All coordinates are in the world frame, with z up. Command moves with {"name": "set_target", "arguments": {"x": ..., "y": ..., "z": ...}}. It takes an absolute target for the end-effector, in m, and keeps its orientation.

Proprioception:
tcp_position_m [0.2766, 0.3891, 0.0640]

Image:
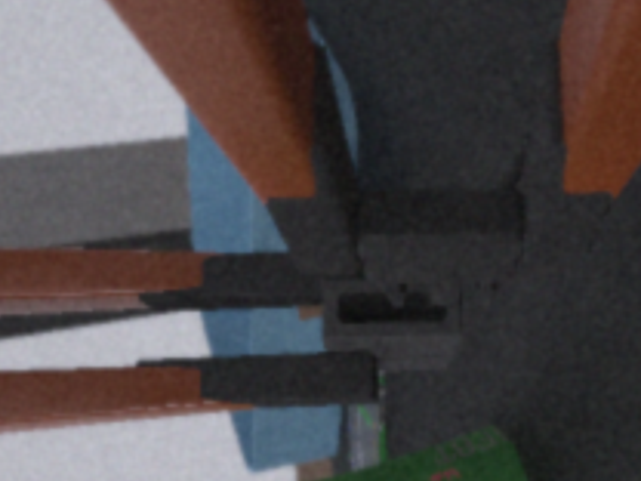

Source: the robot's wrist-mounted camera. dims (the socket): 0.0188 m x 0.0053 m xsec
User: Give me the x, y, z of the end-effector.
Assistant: [0.2766, 0.3891, 0.0640]
